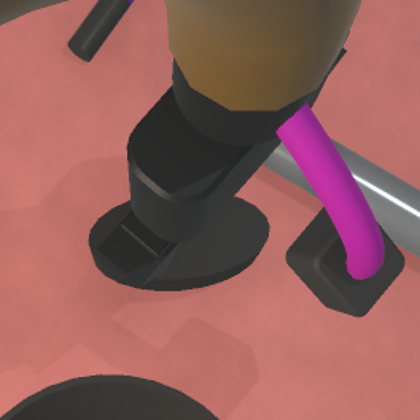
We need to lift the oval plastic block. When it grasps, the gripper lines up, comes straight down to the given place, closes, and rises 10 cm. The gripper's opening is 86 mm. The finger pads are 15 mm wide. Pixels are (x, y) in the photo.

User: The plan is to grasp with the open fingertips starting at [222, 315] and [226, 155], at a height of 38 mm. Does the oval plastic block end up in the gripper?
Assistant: No
